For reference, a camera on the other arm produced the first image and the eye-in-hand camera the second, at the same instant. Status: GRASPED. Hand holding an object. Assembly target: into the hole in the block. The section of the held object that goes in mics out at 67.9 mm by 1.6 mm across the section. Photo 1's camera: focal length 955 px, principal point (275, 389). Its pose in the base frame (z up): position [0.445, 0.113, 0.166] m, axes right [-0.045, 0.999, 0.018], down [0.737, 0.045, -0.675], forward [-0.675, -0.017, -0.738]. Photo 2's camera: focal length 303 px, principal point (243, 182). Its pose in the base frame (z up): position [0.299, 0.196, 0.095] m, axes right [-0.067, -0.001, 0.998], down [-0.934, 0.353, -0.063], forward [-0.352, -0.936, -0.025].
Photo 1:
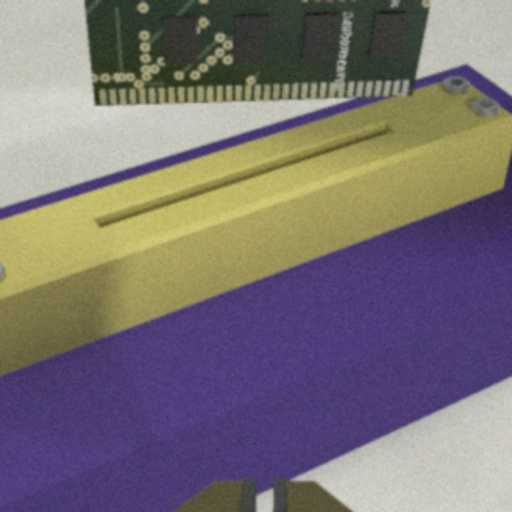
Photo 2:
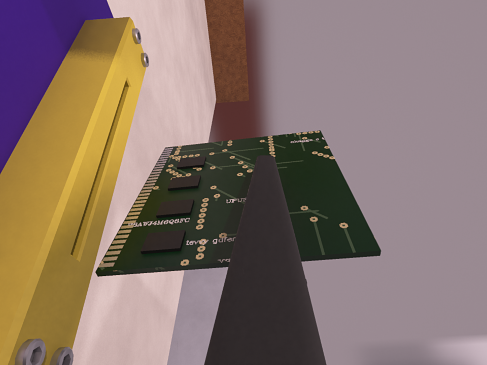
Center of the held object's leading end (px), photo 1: (256, 99)
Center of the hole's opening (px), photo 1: (252, 170)
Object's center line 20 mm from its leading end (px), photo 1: (261, 11)
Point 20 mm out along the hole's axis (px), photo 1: (252, 82)
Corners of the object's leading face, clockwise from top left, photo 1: (100, 102), (404, 92), (406, 96), (100, 106)
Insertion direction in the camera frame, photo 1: [-0.02, 0.67, 0.74]
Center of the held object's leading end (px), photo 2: (140, 193)
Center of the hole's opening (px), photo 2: (108, 150)
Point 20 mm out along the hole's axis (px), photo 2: (171, 146)
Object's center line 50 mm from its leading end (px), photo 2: (292, 179)
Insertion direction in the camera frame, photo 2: [-1.00, 0.06, 0.02]
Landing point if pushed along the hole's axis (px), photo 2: (118, 195)
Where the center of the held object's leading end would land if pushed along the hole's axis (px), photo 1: (256, 129)

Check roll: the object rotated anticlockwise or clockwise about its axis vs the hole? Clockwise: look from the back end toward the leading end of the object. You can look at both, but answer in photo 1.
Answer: Clockwise

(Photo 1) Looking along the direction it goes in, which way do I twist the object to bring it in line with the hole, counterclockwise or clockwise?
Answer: Twist it 22° counterclockwise.

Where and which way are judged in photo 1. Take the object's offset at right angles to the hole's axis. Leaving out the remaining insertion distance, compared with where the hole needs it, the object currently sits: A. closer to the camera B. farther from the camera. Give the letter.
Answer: B

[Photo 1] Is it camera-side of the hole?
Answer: No.

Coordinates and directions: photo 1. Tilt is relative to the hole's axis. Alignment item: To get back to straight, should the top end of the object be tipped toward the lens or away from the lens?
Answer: The top end should be tipped 3° away from the lens.

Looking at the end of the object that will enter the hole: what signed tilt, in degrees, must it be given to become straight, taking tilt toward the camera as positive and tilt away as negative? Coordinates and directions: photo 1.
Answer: 3°

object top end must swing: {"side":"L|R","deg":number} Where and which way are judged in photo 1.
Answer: {"side":"L","deg":2}

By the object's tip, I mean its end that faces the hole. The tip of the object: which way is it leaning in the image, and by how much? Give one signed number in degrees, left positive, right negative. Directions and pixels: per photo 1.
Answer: 2°

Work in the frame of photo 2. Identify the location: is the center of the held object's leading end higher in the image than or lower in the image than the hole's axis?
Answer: Lower

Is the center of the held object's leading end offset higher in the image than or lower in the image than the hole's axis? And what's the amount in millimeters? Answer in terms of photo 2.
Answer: Lower, 15 mm
